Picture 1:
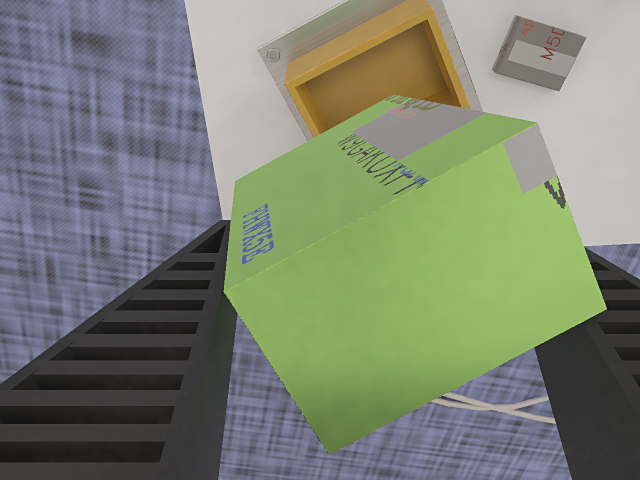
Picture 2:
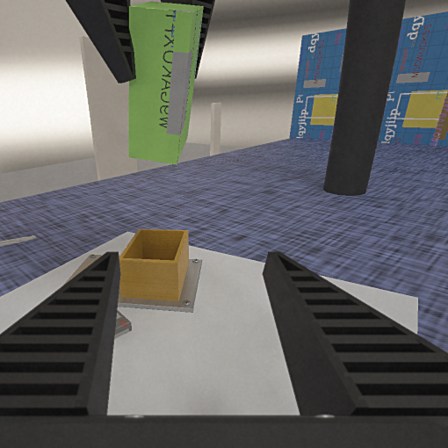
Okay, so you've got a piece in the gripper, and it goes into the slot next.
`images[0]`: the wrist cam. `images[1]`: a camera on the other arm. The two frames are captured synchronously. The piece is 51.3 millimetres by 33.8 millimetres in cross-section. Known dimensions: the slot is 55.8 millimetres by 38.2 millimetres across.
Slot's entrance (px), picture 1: (379, 98)
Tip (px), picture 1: (340, 188)
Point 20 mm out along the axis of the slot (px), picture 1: (384, 114)
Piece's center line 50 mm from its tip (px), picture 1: (378, 238)
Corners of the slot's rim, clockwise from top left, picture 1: (294, 87), (427, 18), (462, 108), (337, 167)
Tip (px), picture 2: (160, 147)
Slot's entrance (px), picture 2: (155, 243)
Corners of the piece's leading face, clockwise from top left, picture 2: (146, 132), (187, 137), (176, 164), (128, 157)
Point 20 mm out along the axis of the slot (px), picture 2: (154, 219)
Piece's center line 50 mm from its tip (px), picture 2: (165, 70)
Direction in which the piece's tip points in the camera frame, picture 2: [-0.06, 0.75, 0.66]
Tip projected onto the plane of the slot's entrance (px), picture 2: (163, 235)
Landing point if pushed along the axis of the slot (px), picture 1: (334, 111)
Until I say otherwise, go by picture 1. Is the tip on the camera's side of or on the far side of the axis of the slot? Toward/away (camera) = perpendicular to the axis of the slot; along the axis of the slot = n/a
Far side
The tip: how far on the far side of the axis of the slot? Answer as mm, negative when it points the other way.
1.7
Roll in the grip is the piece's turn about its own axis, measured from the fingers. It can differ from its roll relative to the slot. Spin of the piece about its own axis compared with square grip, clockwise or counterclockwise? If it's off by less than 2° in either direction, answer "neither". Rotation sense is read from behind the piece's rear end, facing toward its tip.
Counterclockwise
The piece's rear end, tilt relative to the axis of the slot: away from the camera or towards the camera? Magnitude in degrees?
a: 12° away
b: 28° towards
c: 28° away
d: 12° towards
d
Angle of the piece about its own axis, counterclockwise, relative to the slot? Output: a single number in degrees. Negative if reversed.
0
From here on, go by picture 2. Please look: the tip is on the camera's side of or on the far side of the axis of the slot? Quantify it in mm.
Far side, 17.1 mm
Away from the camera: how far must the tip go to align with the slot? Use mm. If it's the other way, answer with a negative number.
-17.1
